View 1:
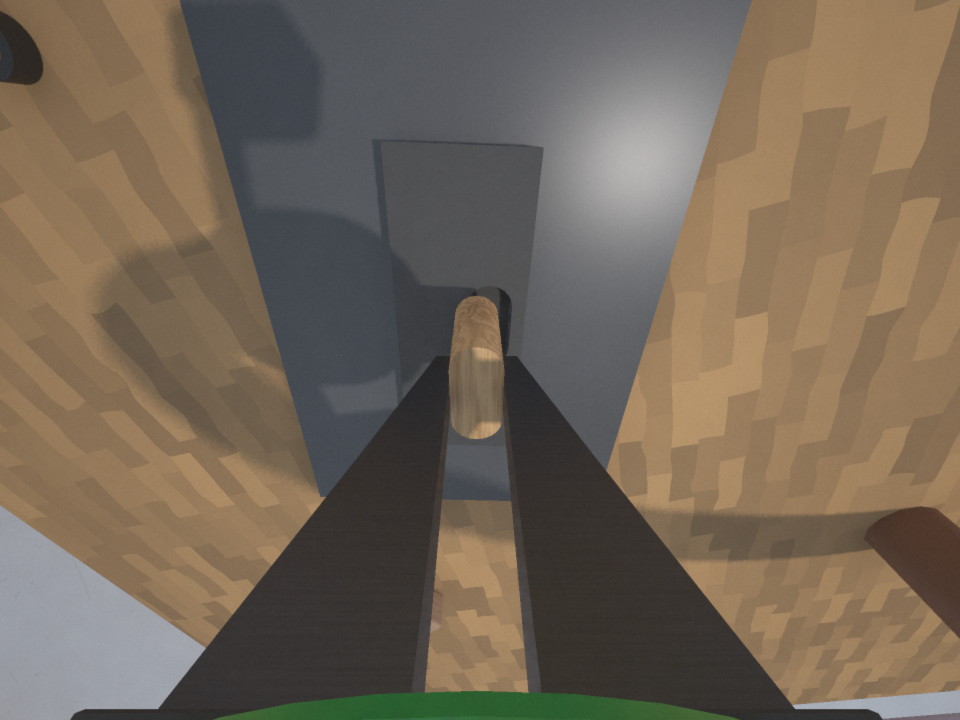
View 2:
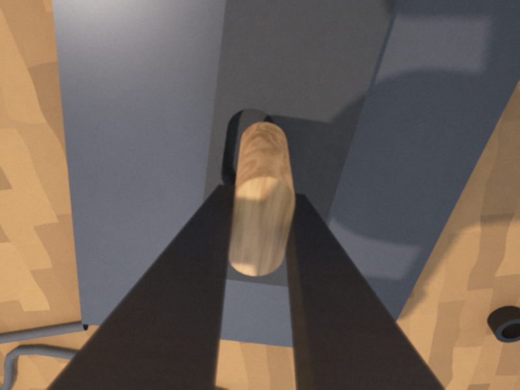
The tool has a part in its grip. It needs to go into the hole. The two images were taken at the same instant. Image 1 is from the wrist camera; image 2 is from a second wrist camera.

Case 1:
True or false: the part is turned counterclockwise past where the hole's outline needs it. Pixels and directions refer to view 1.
True
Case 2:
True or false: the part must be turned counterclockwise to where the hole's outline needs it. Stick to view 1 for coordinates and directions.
False
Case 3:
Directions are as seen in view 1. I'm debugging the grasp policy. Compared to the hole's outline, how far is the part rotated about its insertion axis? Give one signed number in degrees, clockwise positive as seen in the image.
-2°
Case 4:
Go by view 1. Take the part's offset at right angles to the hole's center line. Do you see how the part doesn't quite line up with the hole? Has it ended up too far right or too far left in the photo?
It's ended up too far left.
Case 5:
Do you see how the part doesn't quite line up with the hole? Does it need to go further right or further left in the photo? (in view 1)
It needs to go further right.
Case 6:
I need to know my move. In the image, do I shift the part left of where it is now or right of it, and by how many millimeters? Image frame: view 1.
Right of it, 4.7 mm
